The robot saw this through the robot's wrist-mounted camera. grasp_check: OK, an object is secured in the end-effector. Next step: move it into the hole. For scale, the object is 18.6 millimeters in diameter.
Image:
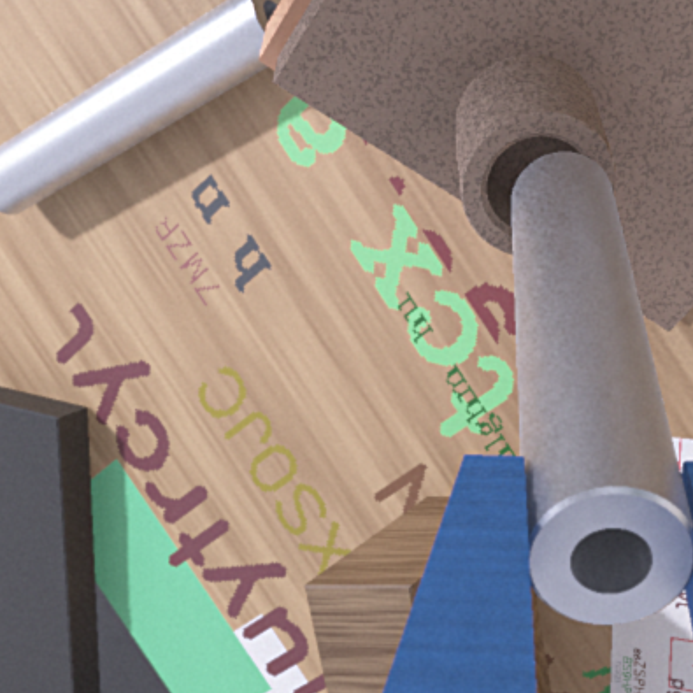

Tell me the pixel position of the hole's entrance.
(538, 188)

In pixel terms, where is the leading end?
(562, 202)

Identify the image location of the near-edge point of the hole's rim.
(528, 140)

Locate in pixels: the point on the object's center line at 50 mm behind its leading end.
(578, 321)

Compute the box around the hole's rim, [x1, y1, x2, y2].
[487, 139, 590, 235]

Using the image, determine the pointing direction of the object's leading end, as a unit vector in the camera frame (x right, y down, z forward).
[0.03, -0.56, 0.82]

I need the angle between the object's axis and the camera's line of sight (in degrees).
20°

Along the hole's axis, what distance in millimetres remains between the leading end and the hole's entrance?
6.3 mm

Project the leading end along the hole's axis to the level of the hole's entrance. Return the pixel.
(558, 186)

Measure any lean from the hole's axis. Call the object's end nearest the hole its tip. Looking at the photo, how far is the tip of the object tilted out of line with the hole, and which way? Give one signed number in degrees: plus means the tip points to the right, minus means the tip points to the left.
2°

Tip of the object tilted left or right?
Right

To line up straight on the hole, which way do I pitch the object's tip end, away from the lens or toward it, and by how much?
Toward the lens, 7°

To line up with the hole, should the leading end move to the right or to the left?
left
